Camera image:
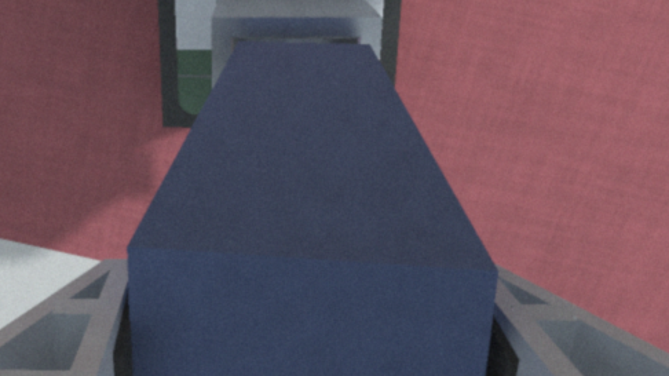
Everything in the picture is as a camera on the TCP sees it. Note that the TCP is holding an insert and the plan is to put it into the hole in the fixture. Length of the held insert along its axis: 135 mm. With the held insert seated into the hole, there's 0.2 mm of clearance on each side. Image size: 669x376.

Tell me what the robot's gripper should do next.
Swing the insert's rear end 3 degrees to the right and 3 degrees further from the camera, pivoting on its tip. Shift the insert 2.0 mm to the left and 1.6 mm further from the camera. Then guide it straight in.
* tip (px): [301, 89]
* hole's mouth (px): [294, 83]
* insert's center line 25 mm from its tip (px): [301, 111]
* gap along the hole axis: 13.5 mm
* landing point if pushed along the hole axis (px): [299, 77]
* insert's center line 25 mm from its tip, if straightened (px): [306, 115]
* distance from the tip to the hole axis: 2.5 mm
